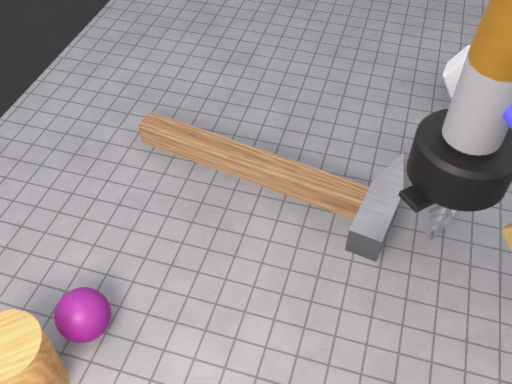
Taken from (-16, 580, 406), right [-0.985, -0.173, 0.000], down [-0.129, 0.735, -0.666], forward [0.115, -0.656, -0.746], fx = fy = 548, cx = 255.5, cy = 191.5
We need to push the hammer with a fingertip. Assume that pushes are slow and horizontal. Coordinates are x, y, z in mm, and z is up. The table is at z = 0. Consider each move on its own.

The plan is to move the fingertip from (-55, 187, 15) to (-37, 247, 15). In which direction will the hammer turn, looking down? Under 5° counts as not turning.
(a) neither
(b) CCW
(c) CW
b

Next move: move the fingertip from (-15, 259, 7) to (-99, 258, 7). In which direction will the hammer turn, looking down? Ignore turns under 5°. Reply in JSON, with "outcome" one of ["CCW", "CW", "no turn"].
{"outcome": "CCW"}

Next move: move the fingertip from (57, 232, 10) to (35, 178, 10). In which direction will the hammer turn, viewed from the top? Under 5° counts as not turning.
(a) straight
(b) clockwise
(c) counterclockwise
b

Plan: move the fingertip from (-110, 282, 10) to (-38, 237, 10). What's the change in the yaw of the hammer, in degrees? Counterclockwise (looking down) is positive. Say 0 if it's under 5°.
-38

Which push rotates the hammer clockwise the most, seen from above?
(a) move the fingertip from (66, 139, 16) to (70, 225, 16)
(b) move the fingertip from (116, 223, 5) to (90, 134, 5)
(b)

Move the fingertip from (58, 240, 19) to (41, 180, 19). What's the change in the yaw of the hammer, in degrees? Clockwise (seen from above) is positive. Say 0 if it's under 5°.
18

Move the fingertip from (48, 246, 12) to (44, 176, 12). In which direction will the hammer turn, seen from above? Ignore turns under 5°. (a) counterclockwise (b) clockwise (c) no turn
b
